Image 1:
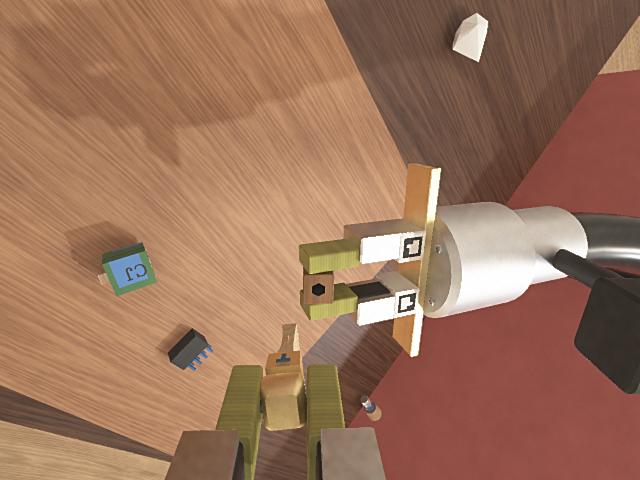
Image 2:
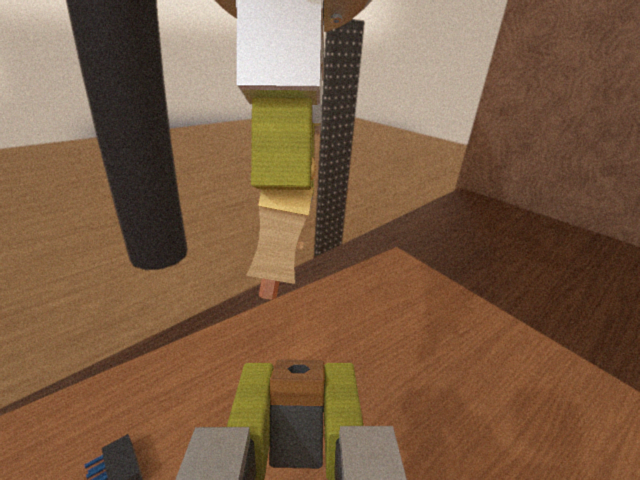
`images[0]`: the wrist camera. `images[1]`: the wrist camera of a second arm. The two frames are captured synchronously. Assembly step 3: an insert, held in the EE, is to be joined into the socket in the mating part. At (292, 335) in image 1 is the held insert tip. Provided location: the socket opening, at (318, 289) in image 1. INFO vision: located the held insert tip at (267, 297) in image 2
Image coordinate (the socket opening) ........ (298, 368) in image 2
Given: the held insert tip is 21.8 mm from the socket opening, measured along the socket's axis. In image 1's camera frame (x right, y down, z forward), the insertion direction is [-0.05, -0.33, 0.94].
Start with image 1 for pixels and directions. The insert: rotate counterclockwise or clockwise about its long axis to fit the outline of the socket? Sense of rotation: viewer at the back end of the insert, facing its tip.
clockwise
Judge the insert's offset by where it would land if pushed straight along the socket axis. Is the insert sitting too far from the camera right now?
Yes
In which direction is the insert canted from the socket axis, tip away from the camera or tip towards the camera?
away
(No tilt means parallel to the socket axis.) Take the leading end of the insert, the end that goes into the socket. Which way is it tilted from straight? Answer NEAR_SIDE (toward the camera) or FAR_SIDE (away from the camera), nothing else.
FAR_SIDE
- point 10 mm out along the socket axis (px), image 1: (319, 299)
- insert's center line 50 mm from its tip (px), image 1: (283, 401)
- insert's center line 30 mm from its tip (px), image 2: (281, 220)
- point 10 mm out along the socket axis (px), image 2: (299, 340)
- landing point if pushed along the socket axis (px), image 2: (266, 353)
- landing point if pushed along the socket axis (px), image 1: (293, 311)
